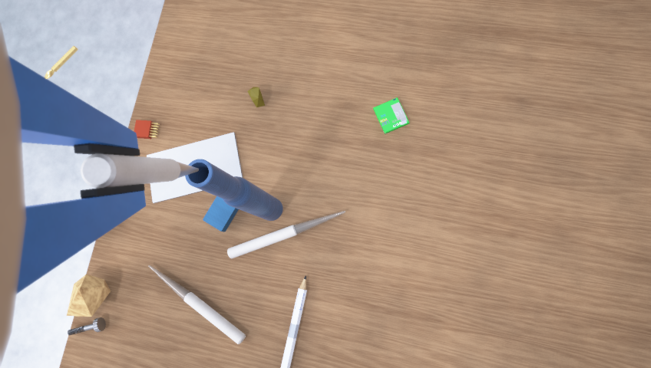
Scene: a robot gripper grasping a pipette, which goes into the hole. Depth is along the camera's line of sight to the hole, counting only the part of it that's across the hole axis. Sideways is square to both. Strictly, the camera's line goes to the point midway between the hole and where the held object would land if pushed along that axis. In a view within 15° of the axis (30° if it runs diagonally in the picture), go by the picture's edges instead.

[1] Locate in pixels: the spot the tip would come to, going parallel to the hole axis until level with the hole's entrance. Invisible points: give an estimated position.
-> x=202, y=172
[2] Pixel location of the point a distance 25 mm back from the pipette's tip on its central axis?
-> x=183, y=169
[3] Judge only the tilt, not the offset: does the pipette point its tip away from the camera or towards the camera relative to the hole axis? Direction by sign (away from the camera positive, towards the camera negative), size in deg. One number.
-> +16
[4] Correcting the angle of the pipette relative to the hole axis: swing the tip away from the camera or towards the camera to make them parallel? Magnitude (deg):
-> Towards, 16°
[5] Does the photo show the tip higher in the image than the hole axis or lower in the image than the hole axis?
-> Higher
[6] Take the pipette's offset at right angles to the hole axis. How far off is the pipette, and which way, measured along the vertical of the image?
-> 1 mm toward the top
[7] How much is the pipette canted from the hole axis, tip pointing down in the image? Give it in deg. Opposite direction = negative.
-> -7
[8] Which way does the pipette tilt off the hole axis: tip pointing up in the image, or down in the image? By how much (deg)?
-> Up, 7°
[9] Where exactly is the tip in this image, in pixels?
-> x=197, y=169
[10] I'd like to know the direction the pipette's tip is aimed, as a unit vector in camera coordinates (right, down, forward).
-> [-0.05, -0.04, 1.00]
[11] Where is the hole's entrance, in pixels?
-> x=198, y=172
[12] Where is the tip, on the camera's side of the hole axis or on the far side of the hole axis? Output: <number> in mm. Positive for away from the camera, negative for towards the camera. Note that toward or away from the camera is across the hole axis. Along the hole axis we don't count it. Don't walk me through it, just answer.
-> -2
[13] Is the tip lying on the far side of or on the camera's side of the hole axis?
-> Camera's side
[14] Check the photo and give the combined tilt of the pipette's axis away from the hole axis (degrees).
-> 17°
